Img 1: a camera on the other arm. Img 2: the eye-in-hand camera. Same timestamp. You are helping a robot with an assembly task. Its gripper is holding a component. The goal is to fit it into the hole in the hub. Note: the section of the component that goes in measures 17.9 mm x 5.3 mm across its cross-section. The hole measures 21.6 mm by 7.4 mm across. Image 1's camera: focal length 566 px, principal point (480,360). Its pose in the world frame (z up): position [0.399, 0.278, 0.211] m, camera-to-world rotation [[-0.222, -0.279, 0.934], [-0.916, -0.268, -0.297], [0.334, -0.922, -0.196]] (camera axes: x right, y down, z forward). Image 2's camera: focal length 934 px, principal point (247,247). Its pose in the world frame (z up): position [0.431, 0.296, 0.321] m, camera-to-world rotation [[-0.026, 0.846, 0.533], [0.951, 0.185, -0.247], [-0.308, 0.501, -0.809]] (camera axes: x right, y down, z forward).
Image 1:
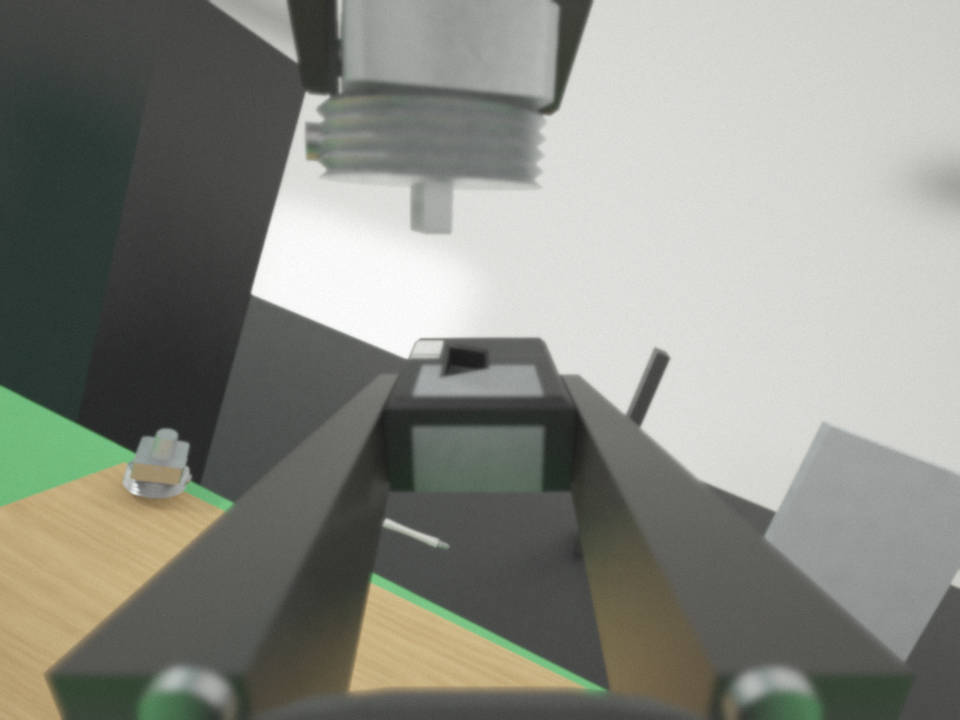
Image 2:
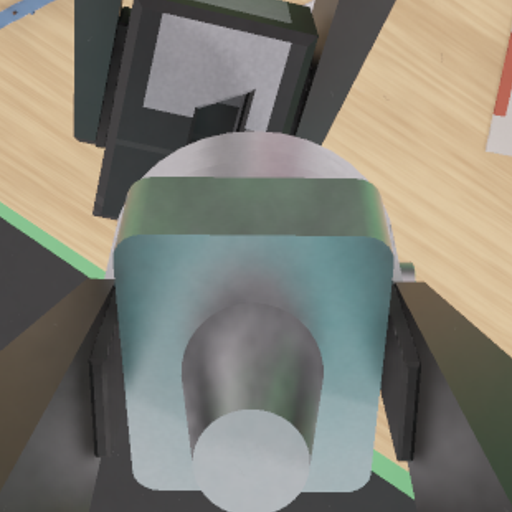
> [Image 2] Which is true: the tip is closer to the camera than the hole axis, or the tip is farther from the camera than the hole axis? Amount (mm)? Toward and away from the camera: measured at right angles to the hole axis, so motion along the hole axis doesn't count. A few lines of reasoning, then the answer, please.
Image 2: tip at (254,226), hole at (212,148)
Image 1: tip at (431,232), hole at (466,358)
Let g be the gap along the axis, d the offset away from image 2's camera, and s the offset to the right in image 2
s ≈ 5.9 mm
In image 2 it looks 11.3 mm out along the axis: 0.44 g + 0.9 d - 0.04 s = 11.3
In image 1 it looks 22.4 mm out along the axis: 0.96 g + 0.27 d - 0.07 s = 22.4
Solving: g = 23.4 mm, d = 1.4 mm
So: Farther, 1.4 mm
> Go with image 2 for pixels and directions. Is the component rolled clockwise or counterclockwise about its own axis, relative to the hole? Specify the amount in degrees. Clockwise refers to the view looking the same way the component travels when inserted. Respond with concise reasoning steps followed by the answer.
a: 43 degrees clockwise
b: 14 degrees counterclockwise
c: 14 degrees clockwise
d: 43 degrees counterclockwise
Across its tip, its midline runs from (236,226) to (271,226)
Matched to the hole, that would run from (237,222) to (271,230)
So it's rolled about 14° counterclockwise
So: b
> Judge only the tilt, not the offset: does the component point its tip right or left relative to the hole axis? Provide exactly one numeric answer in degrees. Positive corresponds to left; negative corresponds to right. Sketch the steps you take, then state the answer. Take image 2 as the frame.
Tip at (254,226)
30 mm back along its center line: (252,363)
If it were straight, that would be at (265,357)
The difference has a component of 12.7 px left
At about 8.48 px/mm, that's 12.7 / 8.48 = 1.5 mm
Its back end leans asin(1.5 / 30) = 3° that way, so its tip points right
So: -3
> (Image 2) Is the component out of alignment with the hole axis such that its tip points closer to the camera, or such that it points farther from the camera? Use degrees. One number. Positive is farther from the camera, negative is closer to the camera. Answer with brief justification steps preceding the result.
Tip at (254,226)
30 mm back along its center line: (252,363)
If it were straight, that would be at (265,357)
The difference has a component of 5.8 px farther from the camera
At about 6.61 px/mm, that's 5.8 / 6.61 = 0.9 mm
Its back end leans asin(0.9 / 30) = 2° that way, so its tip points closer to the camera
So: -2
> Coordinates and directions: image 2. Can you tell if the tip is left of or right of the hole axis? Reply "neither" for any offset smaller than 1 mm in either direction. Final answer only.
Right
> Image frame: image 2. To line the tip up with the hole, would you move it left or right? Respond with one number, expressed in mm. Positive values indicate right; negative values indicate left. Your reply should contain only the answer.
-5.9
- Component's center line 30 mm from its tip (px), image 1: (434,46)
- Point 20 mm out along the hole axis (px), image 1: (465,252)
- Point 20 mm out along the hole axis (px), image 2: (212,208)
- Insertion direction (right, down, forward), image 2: [-0.04, -0.53, 0.84]
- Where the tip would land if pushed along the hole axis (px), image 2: (248,154)
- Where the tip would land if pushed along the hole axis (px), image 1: (434,358)
